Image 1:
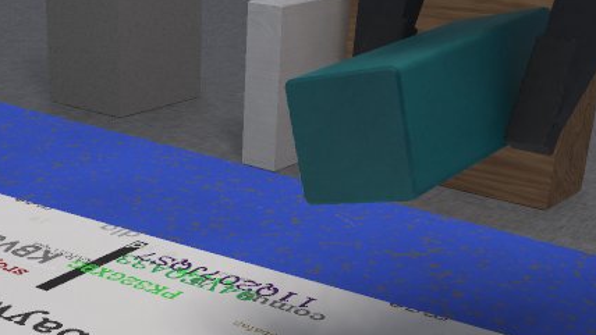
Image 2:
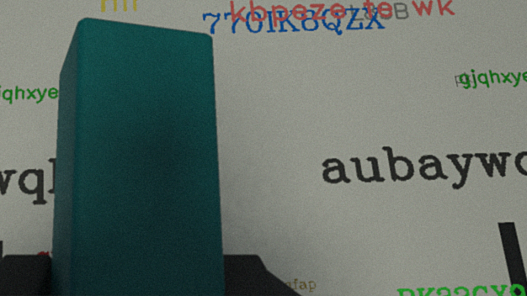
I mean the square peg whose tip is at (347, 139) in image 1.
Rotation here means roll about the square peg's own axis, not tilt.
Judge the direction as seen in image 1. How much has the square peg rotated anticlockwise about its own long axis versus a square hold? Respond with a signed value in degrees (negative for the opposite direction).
15
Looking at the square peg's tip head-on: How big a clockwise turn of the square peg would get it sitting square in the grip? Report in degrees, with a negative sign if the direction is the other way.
15
